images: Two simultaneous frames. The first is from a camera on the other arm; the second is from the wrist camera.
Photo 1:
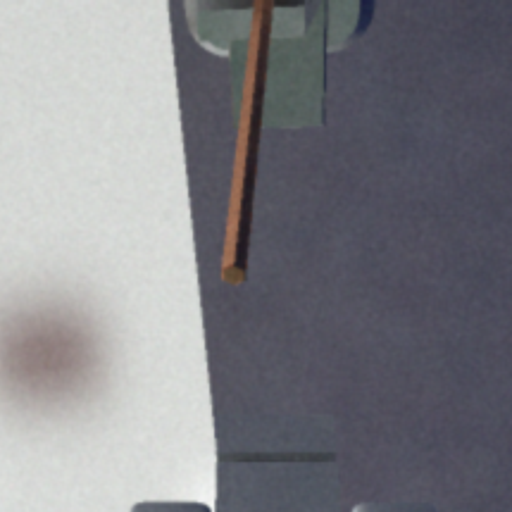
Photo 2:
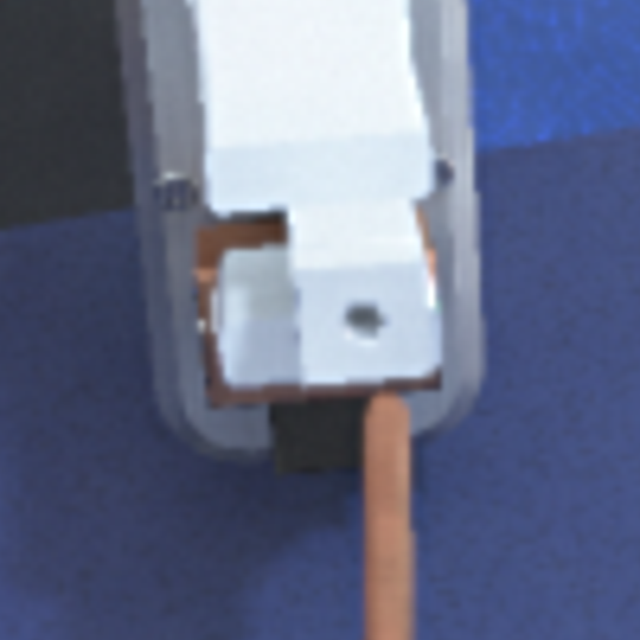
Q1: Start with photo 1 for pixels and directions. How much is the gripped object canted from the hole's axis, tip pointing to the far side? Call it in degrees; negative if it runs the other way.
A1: 4

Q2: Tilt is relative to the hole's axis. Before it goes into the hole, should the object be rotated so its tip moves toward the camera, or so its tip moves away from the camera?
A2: It should be rotated so its tip moves toward the camera.

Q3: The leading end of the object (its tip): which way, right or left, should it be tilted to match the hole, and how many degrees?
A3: Right, 4°

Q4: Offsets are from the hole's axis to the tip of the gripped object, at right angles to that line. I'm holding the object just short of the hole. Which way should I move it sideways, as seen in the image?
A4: Right.

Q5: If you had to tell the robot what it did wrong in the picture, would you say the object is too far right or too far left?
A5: I'd say it's too far left.
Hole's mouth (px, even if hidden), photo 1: (273, 456)
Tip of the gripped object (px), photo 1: (233, 275)
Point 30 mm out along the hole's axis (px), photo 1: (268, 265)
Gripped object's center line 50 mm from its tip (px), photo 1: (260, 35)
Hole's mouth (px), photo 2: (364, 323)
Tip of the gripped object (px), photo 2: (387, 409)
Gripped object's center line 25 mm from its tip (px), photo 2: (388, 583)
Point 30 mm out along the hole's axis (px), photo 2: (389, 466)
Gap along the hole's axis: 28.5 mm
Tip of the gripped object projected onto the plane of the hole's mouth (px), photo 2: (364, 279)
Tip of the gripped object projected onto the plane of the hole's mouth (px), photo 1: (231, 458)
